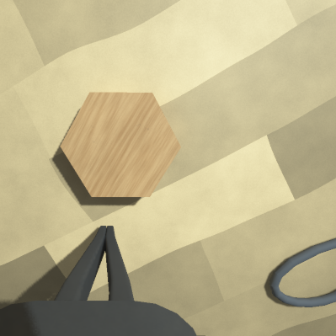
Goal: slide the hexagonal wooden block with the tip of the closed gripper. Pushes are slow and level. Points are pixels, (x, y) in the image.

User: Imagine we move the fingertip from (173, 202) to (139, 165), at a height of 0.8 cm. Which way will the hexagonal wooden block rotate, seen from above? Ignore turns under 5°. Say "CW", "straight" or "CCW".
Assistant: straight
